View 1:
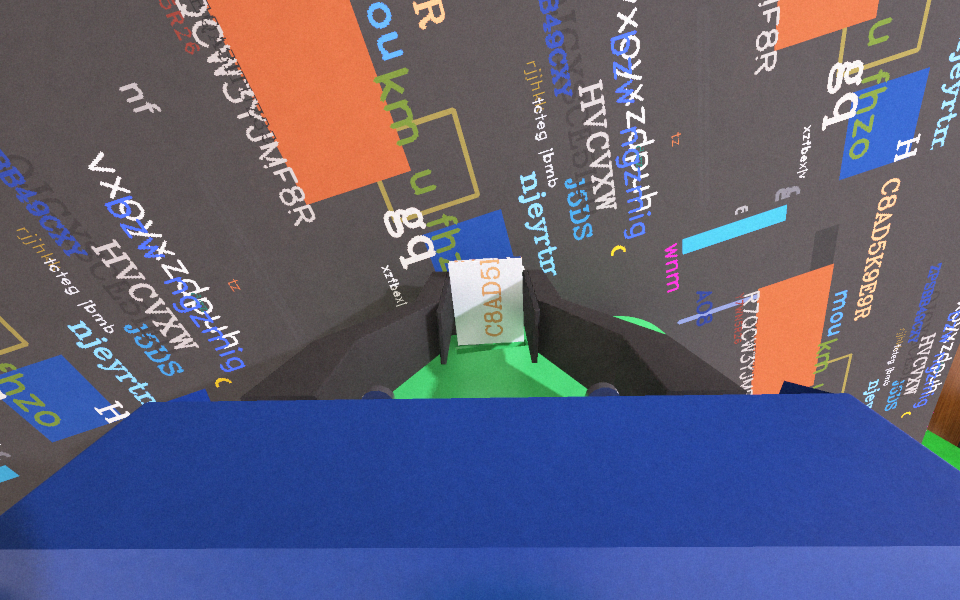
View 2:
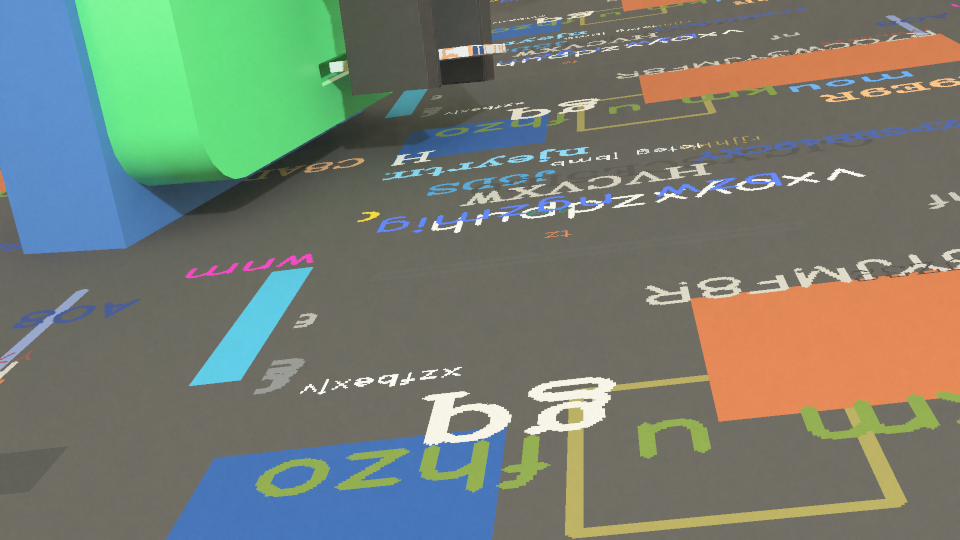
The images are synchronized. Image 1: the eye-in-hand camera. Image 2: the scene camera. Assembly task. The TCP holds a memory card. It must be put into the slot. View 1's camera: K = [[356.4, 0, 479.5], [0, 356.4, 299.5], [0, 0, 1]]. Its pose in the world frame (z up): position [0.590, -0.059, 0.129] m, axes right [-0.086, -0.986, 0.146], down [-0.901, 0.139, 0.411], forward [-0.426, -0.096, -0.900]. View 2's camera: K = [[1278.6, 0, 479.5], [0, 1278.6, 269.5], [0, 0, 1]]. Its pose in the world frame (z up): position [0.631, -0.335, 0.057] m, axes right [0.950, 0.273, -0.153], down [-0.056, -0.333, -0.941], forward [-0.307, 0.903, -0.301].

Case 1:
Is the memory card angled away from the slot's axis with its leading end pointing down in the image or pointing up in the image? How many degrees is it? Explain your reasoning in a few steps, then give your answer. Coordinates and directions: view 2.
Leading end at [351, 65]
30 mm back along its center line: [480, 50]
If it were straight, that would be at [479, 52]
The difference has a component of 1.5 px up in the image
At about 4.77 px/mm, that's 1.5 / 4.77 = 0.3 mm
Its tail end leans asin(0.3 / 30) = 1° that way, so its leading end points down in the image
Answer: down, 1 deg

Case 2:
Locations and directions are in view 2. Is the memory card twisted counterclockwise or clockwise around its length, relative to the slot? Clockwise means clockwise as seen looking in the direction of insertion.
clockwise
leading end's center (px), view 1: [491, 342]
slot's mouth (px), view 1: [491, 346]
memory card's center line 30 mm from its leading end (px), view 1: [485, 265]
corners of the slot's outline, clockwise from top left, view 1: [456, 348], [524, 339], [526, 344], [457, 353]
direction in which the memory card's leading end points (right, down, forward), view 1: [0.08, 0.90, 0.43]
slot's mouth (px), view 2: [345, 63]
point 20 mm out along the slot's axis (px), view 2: [429, 54]
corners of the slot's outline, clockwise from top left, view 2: [320, 66], [366, 45], [369, 60], [323, 83]
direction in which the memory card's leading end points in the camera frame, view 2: [-0.95, 0.06, 0.32]
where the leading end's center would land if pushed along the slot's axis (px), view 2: [346, 66]
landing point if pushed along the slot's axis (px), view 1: [491, 345]

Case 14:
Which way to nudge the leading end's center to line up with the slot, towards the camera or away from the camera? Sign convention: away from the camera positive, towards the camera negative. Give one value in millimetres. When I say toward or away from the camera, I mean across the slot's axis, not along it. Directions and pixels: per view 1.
-0.7

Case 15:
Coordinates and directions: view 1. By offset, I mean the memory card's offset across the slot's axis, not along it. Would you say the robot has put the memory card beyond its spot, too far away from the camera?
Yes
